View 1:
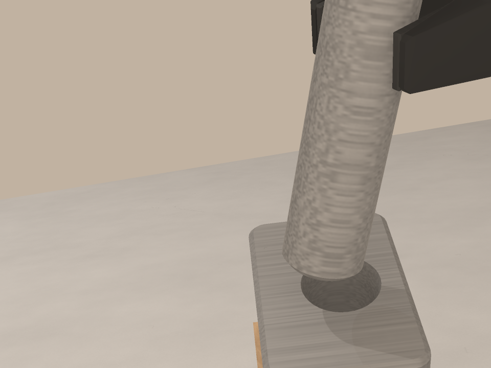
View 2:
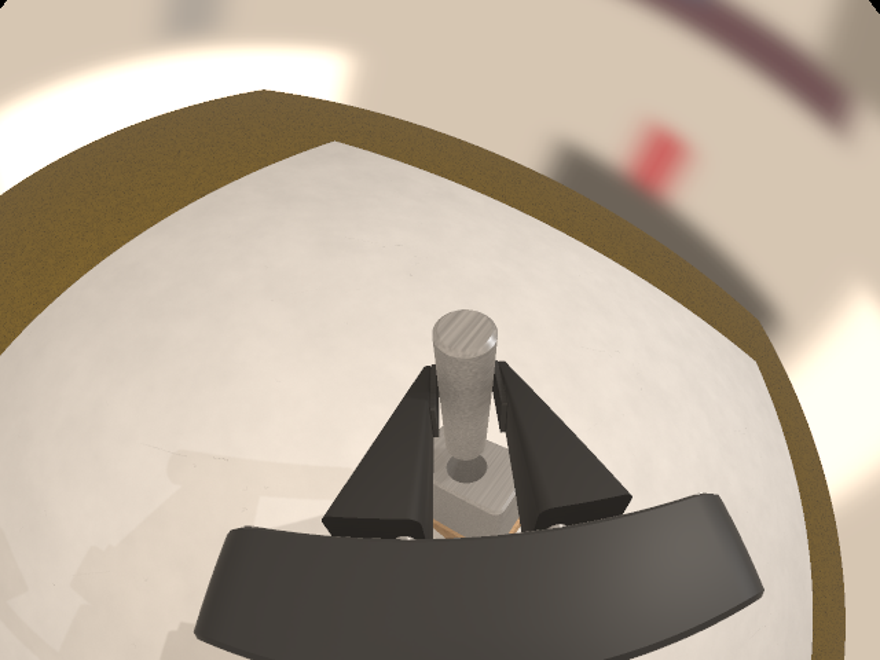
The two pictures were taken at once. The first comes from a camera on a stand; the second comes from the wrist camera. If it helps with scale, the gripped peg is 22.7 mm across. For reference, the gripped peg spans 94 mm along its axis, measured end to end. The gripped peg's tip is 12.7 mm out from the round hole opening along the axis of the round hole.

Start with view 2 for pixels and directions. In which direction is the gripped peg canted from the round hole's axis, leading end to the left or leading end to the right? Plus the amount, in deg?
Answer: Left, 1 deg
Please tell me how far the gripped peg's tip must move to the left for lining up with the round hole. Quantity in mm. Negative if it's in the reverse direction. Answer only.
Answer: -0.1
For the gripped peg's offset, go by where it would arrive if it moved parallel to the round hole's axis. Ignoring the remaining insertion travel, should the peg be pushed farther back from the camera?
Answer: No.
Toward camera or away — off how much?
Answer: 7.3 mm away from the camera.
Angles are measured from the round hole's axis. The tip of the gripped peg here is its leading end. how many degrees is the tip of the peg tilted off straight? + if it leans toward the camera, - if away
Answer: -18°
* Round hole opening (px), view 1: [340, 282]
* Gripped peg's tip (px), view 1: [321, 263]
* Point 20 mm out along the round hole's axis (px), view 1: [339, 230]
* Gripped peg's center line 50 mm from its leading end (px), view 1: [354, 92]
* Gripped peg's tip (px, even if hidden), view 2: [465, 443]
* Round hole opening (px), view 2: [466, 466]
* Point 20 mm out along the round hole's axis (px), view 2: [465, 444]
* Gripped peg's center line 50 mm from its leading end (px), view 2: [465, 397]
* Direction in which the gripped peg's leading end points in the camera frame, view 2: [0.07, 0.65, 0.75]
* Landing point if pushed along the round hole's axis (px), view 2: [466, 457]
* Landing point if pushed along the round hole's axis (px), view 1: [322, 295]
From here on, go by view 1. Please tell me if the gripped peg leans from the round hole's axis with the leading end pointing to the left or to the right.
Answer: Left
